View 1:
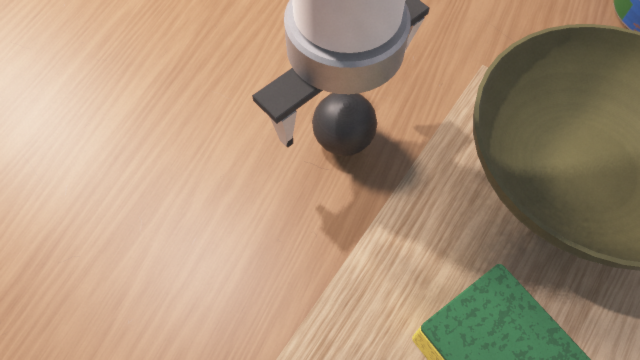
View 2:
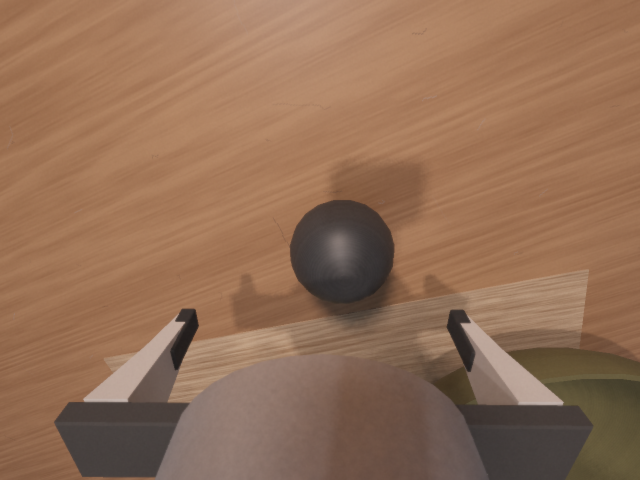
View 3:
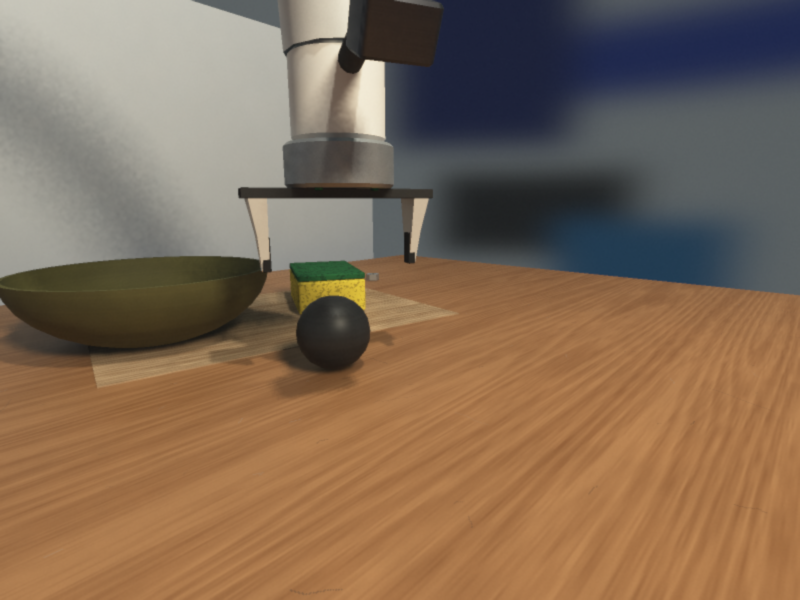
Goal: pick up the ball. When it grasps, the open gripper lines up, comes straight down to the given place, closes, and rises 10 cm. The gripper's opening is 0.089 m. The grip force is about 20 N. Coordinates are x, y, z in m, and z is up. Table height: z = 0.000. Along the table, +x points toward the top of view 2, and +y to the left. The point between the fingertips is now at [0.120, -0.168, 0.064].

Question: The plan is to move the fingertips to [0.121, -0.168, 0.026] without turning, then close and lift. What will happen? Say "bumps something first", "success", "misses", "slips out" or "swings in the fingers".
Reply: success

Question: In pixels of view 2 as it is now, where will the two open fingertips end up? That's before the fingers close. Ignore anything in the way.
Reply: [225, 260] and [422, 261]

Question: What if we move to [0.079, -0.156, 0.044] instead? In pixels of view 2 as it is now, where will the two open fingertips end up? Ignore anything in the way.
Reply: [199, 358] and [392, 359]

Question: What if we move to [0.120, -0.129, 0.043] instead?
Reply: [121, 283] and [336, 284]

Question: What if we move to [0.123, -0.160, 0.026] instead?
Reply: [205, 256] and [403, 257]

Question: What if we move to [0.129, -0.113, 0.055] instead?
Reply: [52, 279] and [293, 280]
